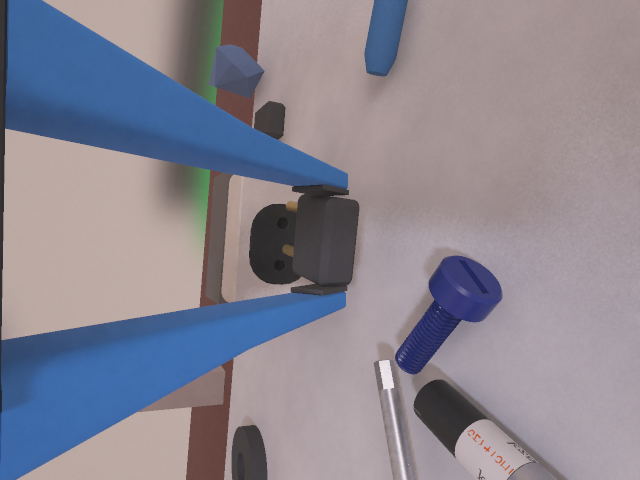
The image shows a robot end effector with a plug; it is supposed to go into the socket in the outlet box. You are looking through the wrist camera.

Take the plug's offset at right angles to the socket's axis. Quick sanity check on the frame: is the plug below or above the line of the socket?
Above

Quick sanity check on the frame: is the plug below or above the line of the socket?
Above

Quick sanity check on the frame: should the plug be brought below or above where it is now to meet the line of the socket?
Below

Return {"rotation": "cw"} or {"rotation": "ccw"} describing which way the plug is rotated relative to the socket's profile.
{"rotation": "ccw"}

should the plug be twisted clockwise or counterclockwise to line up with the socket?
clockwise

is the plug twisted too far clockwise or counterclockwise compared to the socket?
counterclockwise

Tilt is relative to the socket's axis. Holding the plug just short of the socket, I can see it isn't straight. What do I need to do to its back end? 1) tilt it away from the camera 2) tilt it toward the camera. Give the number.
2

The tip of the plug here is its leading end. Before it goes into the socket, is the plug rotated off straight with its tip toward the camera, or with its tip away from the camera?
It's rotated with its tip toward the camera.

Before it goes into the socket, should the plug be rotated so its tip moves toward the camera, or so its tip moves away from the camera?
It should be rotated so its tip moves away from the camera.

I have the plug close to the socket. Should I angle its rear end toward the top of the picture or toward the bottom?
Top

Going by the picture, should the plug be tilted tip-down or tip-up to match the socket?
tip-down

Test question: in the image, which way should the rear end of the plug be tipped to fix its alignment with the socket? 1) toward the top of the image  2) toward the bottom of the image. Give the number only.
1

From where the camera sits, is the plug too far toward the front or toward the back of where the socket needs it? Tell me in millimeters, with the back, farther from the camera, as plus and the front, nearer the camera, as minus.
+1.0 mm
